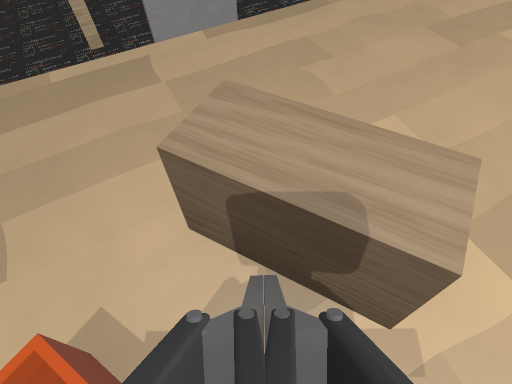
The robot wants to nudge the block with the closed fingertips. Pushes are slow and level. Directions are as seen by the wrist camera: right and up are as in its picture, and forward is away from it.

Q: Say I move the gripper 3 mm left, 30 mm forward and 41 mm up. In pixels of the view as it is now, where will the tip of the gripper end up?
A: (256, 198)

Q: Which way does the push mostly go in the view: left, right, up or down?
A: up

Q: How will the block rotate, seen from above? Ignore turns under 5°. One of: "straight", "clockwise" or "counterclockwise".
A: clockwise
